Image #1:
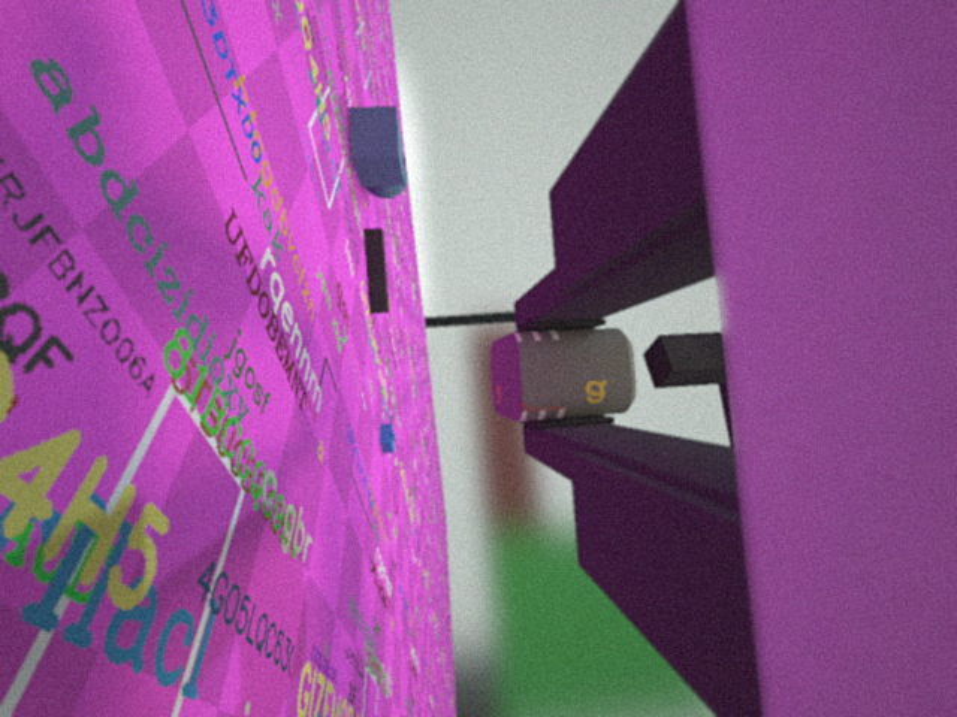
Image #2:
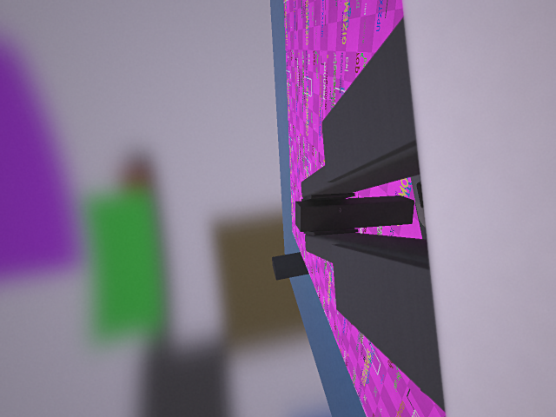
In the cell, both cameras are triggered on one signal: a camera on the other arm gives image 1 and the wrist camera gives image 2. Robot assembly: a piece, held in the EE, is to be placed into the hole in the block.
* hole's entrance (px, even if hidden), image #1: x=610, y=373
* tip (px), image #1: x=657, y=362
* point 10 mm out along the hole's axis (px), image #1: x=644, y=371
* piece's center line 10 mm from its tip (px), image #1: x=692, y=359
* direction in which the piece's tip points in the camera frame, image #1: [-0.99, 0.05, -0.16]
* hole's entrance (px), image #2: x=427, y=192
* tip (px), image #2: x=405, y=209
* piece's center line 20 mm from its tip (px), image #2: x=363, y=212
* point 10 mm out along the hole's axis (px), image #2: x=406, y=193
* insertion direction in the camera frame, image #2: [0.99, -0.05, 0.14]
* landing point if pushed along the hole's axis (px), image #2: x=426, y=208
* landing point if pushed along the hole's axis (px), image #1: x=620, y=364

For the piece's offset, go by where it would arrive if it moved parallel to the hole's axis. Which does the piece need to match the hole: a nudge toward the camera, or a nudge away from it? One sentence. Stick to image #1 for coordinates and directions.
It needs a nudge away from the camera.

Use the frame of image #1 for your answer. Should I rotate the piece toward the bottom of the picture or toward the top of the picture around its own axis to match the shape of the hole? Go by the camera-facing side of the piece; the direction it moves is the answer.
down

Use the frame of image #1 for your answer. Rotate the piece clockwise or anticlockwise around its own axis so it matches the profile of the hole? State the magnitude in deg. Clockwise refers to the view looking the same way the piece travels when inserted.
anticlockwise, 26°

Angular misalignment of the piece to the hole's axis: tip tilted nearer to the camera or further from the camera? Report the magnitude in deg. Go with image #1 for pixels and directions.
0°

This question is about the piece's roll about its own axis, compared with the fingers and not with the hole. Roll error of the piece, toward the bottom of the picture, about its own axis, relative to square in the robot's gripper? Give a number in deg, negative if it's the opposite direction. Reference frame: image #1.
-18

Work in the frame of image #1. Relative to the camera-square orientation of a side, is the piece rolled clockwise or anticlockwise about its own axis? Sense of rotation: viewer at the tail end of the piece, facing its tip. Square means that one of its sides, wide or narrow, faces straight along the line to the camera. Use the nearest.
clockwise

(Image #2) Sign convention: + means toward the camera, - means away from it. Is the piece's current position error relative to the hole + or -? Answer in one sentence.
The error is -.

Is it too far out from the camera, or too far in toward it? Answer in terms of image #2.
Too far out from the camera, 1.1 mm.
